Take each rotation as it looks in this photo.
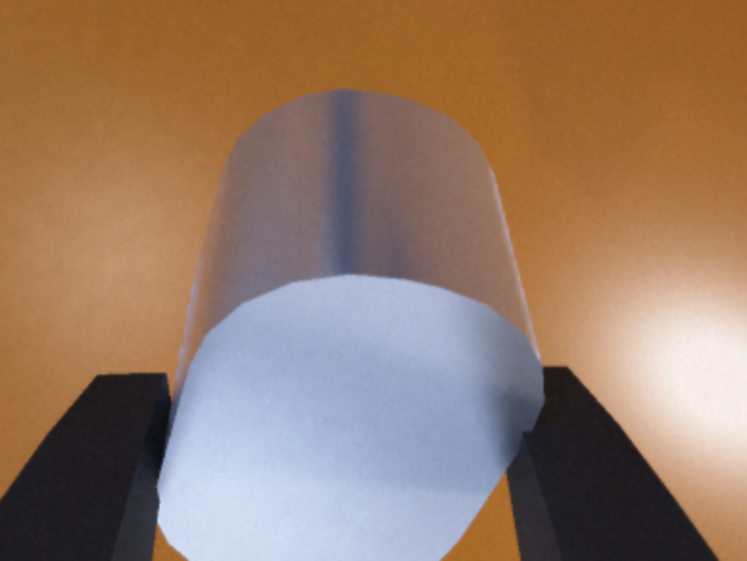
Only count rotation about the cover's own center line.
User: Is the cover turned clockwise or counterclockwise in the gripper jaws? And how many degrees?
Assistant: 17° clockwise

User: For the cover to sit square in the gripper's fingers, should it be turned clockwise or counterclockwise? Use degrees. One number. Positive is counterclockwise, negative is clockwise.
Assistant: 17
